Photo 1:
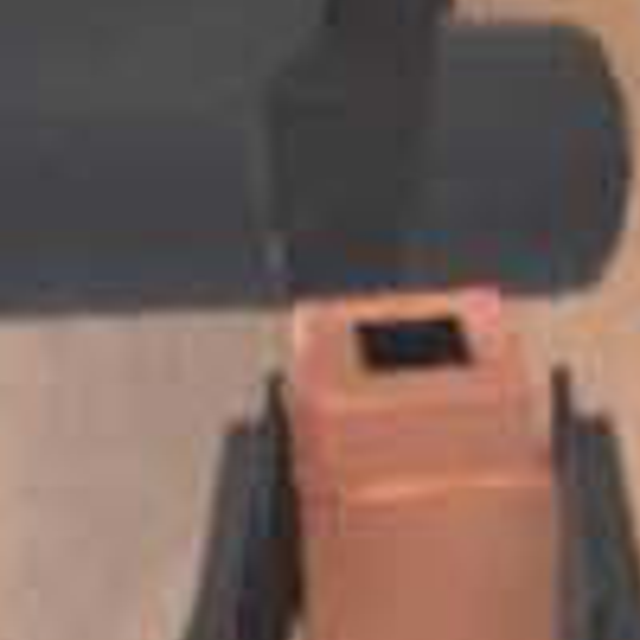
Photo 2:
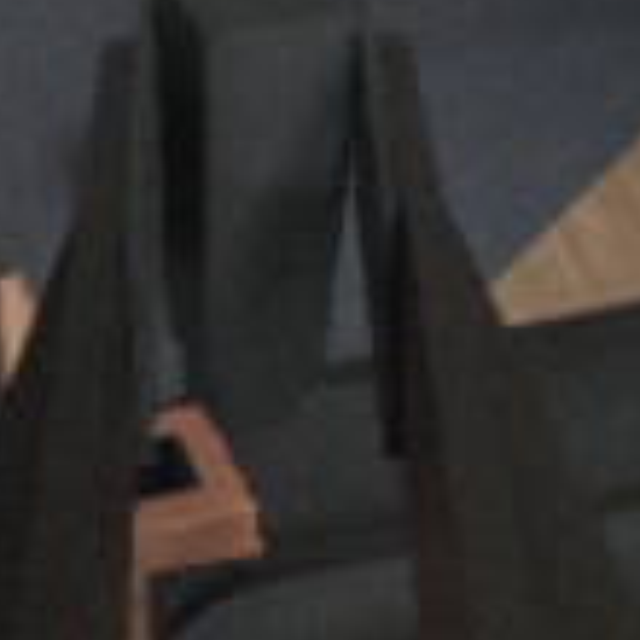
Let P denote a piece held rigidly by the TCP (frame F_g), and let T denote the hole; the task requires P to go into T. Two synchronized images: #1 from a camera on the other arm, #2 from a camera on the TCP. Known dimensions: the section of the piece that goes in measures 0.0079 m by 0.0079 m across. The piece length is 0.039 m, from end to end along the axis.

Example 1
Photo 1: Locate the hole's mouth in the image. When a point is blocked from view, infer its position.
[413, 343]
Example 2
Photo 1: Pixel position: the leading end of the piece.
[330, 266]
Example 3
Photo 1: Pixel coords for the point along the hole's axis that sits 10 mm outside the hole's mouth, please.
[412, 221]
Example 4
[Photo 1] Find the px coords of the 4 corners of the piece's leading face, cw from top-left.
[264, 243], [375, 234], [398, 289], [283, 300]
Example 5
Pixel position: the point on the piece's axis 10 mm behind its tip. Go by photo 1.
[331, 136]
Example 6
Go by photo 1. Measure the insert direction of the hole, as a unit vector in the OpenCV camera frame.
[0.00, 0.92, 0.40]
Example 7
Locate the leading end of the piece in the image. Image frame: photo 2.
[241, 403]
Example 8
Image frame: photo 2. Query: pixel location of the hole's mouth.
[147, 469]
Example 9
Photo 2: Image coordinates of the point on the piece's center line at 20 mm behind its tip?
[250, 201]
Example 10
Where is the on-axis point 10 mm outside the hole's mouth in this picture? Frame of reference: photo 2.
[145, 377]
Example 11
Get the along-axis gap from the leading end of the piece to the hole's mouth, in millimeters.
10.4
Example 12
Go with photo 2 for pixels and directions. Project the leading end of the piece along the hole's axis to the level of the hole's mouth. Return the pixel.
[242, 499]
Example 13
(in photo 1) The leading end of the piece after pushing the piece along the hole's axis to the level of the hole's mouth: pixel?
[333, 397]
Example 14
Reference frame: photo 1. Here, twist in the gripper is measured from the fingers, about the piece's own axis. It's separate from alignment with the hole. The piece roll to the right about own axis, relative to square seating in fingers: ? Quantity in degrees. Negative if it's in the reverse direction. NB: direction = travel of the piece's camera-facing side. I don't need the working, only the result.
22.0
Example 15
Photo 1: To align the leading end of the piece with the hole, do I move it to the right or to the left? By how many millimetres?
5.8 mm right
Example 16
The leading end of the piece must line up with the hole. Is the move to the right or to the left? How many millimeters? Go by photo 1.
5.8 mm right
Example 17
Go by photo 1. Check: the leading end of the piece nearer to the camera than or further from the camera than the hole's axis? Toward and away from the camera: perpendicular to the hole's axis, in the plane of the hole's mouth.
nearer
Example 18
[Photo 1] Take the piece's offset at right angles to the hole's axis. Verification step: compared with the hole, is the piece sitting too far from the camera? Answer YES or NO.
NO
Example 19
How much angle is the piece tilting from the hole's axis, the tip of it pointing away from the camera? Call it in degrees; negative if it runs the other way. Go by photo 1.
2.9
